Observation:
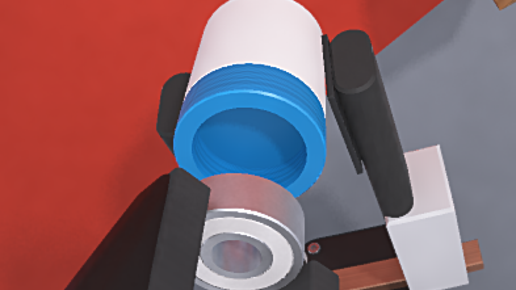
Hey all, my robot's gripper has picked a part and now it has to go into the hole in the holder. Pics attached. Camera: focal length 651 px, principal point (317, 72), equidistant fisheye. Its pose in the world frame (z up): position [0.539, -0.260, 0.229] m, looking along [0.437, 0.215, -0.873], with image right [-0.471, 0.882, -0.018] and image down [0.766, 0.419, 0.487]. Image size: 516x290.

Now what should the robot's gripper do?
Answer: It's lined up and straight, so guide it straight in.
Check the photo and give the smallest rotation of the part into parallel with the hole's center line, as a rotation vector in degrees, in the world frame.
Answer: [0, 0, 0]
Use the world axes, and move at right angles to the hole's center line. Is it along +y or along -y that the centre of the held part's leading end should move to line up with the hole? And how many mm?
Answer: 0.0 mm
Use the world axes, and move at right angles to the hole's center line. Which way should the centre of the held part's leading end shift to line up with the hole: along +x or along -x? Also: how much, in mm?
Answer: 0.0 mm
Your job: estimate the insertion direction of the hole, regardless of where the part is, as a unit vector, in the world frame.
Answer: [-0.05, -0.05, -1.00]
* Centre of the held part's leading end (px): (240, 220)
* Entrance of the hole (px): (249, 154)
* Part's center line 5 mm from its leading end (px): (238, 240)
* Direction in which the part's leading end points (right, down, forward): [0.00, -0.55, 0.84]
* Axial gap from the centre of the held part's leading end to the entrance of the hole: 18.9 mm
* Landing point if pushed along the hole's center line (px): (248, 154)
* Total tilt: 0°
